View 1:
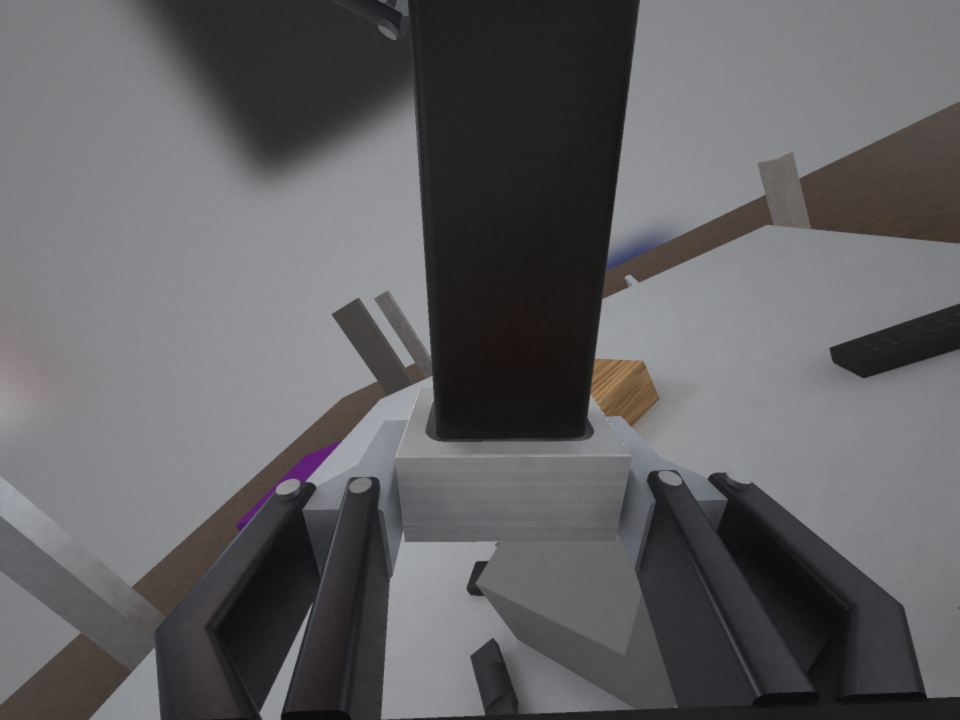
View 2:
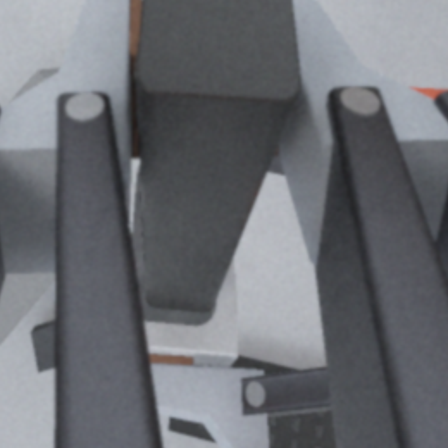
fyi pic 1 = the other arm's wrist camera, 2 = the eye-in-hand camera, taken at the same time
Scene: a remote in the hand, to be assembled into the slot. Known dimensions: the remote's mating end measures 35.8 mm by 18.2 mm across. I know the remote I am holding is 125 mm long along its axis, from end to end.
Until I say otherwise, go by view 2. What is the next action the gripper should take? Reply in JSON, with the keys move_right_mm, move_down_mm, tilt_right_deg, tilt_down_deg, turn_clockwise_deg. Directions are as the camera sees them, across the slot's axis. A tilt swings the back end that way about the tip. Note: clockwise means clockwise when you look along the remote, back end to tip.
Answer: {"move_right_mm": -2.3, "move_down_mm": -0.1, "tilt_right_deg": 0, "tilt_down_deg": 0, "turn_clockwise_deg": 0}
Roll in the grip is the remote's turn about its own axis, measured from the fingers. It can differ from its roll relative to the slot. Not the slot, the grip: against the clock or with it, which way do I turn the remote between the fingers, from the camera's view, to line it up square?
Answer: against
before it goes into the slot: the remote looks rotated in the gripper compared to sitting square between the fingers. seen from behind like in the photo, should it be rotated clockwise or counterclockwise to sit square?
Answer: counterclockwise
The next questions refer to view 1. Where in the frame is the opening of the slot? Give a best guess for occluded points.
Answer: [507, 414]
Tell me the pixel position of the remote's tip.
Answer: [508, 418]
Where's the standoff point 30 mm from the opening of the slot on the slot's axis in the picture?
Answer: [510, 302]
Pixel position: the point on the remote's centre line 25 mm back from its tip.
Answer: [510, 324]
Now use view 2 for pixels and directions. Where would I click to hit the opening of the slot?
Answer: [174, 232]
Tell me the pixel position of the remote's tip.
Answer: [182, 232]
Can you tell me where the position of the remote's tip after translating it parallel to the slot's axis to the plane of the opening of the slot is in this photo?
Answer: [182, 232]
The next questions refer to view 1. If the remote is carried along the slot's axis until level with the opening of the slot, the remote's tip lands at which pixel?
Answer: [508, 419]
